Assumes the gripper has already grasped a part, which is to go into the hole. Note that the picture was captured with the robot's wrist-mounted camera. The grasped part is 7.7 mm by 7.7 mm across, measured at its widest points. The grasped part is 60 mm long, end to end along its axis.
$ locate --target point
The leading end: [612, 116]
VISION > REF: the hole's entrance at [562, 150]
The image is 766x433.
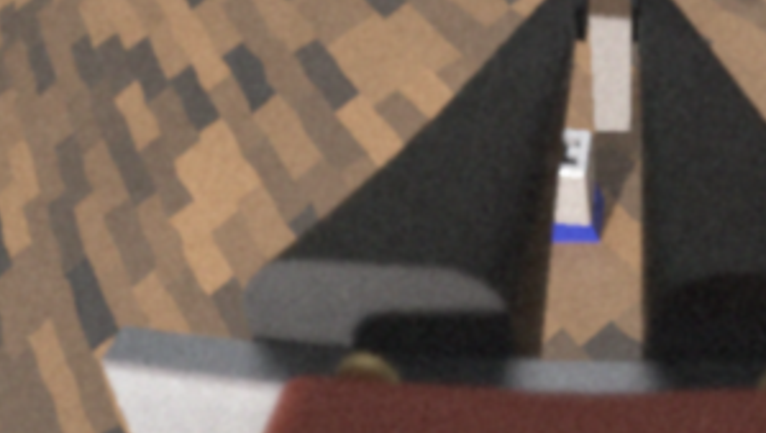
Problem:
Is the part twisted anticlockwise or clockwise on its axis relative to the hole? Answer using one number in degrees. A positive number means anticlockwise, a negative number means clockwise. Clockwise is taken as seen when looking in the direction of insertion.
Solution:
5
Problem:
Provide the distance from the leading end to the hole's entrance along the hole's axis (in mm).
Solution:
12.4
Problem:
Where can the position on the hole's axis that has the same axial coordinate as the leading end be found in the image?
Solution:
[558, 121]
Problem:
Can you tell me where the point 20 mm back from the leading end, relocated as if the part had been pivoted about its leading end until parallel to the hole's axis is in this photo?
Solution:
[610, 62]
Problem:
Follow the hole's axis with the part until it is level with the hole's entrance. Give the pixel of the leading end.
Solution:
[613, 145]
